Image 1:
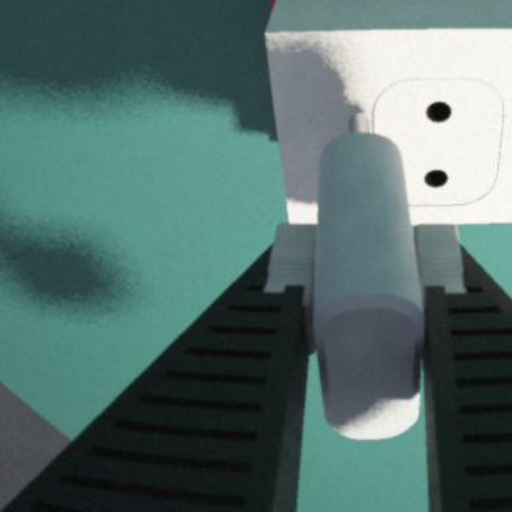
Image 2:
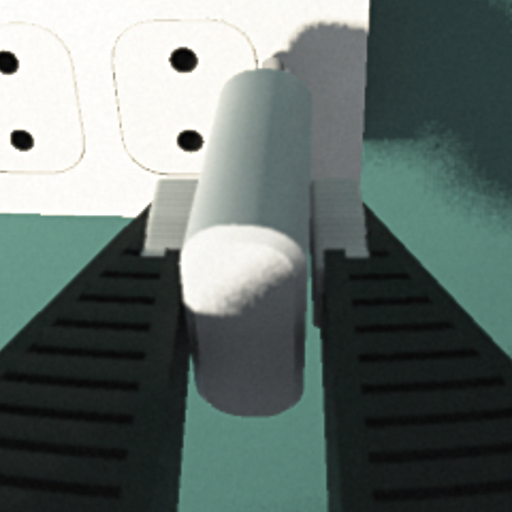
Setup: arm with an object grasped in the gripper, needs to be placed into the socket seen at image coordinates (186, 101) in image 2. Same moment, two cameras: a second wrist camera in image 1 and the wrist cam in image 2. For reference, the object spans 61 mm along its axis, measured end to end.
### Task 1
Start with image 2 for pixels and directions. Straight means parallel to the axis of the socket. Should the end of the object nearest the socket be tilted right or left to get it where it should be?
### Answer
left
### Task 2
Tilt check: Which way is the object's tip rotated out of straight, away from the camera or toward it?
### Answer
The tip is rotated 2.1° toward the camera.
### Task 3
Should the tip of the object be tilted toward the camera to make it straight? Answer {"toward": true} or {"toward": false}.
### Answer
{"toward": false}
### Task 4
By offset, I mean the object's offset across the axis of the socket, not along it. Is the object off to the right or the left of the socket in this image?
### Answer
The right
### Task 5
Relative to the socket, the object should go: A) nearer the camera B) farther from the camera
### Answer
B
